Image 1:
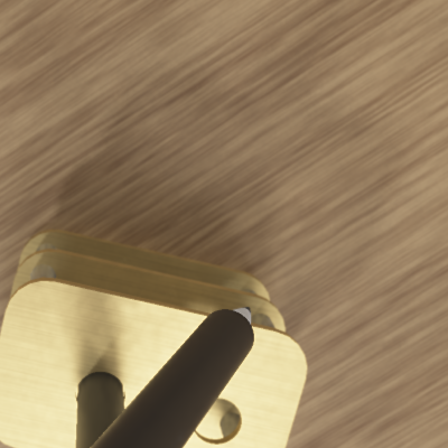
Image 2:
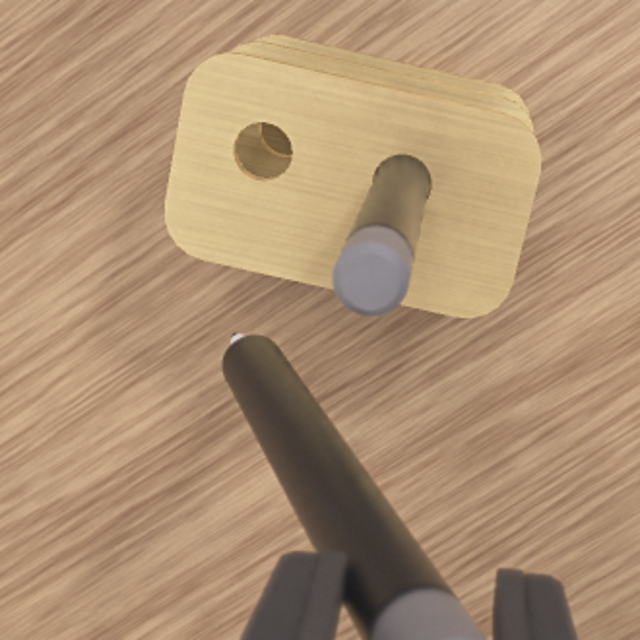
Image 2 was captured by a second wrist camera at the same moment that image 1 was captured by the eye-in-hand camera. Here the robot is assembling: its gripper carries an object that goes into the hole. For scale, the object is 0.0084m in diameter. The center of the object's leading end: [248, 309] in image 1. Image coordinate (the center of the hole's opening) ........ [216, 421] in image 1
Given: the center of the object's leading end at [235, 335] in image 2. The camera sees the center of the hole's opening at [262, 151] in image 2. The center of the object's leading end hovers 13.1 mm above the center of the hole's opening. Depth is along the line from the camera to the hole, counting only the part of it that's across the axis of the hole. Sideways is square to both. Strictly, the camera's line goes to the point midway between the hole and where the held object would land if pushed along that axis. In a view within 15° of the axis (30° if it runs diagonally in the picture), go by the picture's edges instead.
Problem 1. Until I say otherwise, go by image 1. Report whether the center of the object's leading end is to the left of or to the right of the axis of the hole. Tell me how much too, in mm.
Right, 11.8 mm
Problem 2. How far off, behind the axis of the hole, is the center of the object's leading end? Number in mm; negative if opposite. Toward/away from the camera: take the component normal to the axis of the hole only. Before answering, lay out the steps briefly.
Image 1: leading end at [248, 309], hole at [216, 421]
Image 2: leading end at [235, 335], hole at [262, 151]
Let g be the gap along the axis, d the offset away from image 1's camera, and s the offset to the right in image 1
s ≈ 11.8 mm
In image 1 it looks -16.2 mm out along the axis: 0.4 g + 0.92 d - 0.07 s = -16.2
In image 2 it looks 16.7 mm across the axis (down is positive): -0.93 d - 0.36 s = 16.7
Solving: g = 13.4 mm, d = -22.5 mm
=> -22.5
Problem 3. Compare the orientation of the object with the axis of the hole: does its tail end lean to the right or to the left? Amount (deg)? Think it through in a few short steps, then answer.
Leading end at [248, 309]
50 mm back along its center line: [158, 422]
If it were straight, that would be at [306, 428]
The difference has a component of 137.6 px to the left
At about 8.26 px/mm, that's 137.6 / 8.26 = 16.7 mm
Its tail end leans asin(16.7 / 50) = 20° that way, so its leading end points to the right
=> Left, 20°
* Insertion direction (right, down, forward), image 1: [0.03, -0.23, 0.97]
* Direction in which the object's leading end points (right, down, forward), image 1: [0.38, -0.23, 0.89]
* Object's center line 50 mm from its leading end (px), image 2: [311, 459]
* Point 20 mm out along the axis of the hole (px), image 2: [237, 175]
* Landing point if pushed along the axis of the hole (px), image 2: [251, 310]
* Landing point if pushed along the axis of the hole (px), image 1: [237, 288]
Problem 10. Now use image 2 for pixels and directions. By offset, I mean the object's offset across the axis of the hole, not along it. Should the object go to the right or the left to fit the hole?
It should go to the right.
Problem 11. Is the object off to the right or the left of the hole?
It's off to the left.
